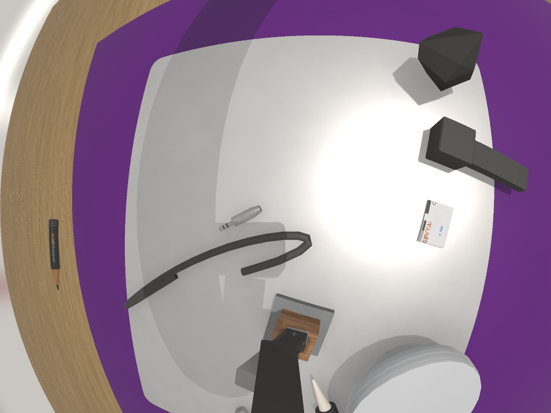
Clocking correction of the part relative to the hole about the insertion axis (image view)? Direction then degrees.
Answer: CW 7.9 deg
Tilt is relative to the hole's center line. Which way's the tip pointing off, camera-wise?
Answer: Away from the camera.
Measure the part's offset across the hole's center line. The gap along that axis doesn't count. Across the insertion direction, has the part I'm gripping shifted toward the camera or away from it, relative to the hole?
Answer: It has shifted toward the camera.
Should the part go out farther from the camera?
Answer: Yes
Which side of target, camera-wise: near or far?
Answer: Near.
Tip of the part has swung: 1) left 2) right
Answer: 2
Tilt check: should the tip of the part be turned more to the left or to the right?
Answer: left
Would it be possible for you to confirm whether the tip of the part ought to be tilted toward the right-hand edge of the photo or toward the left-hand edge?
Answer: It ought to be tilted toward the left-hand edge.
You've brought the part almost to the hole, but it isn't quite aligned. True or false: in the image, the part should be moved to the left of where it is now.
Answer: True
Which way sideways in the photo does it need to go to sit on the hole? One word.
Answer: left
